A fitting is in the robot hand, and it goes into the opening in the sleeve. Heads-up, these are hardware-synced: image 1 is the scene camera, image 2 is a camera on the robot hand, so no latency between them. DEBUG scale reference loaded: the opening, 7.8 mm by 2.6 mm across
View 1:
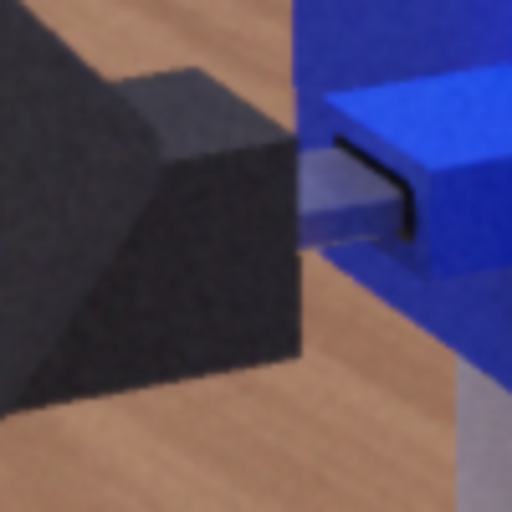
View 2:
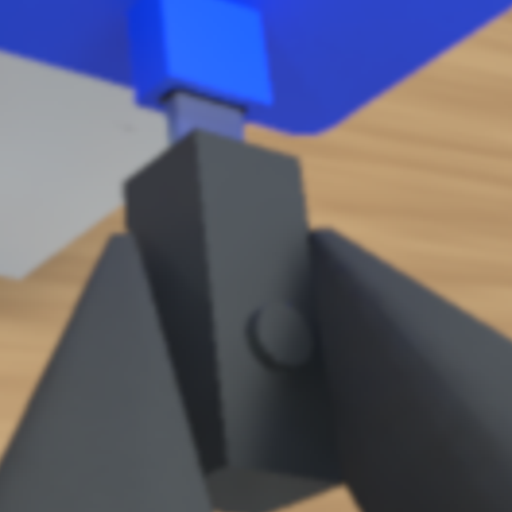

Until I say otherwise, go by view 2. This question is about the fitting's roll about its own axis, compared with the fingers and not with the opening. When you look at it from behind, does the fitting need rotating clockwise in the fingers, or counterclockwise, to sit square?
counterclockwise

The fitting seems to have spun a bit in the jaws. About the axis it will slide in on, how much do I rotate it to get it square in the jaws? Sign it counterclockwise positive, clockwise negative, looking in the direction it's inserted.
30°
